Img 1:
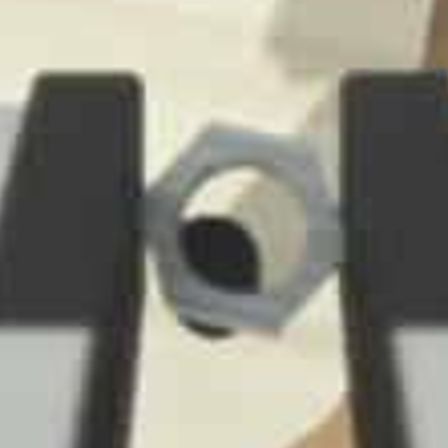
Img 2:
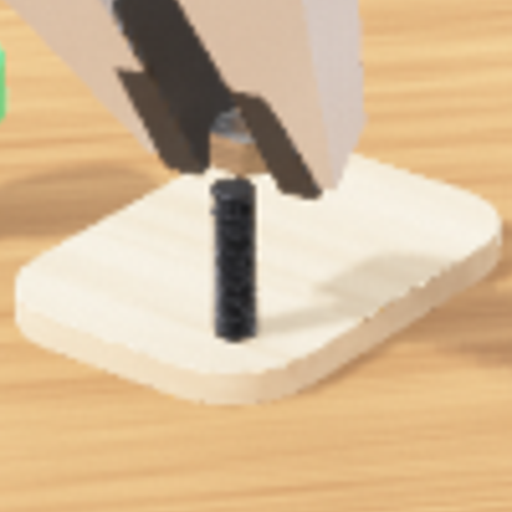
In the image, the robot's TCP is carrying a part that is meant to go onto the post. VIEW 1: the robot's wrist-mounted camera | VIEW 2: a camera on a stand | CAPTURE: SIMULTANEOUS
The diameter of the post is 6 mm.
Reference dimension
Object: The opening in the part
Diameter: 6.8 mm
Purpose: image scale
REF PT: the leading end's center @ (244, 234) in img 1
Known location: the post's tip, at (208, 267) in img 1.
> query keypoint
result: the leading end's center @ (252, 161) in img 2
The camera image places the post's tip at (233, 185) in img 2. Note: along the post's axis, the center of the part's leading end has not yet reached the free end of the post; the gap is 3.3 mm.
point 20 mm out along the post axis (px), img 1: (200, 230)
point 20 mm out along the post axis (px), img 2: (231, 42)
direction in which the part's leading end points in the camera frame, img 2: [0.04, 0.92, 0.40]
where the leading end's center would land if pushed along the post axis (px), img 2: (252, 184)
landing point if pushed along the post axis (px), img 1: (244, 240)
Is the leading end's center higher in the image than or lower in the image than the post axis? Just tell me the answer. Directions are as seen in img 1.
higher
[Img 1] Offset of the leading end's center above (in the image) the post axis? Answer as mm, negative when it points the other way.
1.4
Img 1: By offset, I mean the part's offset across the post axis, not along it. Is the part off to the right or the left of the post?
It's off to the right.
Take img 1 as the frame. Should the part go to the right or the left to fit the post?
It should go to the left.
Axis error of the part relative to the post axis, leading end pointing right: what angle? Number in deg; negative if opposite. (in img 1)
1.9
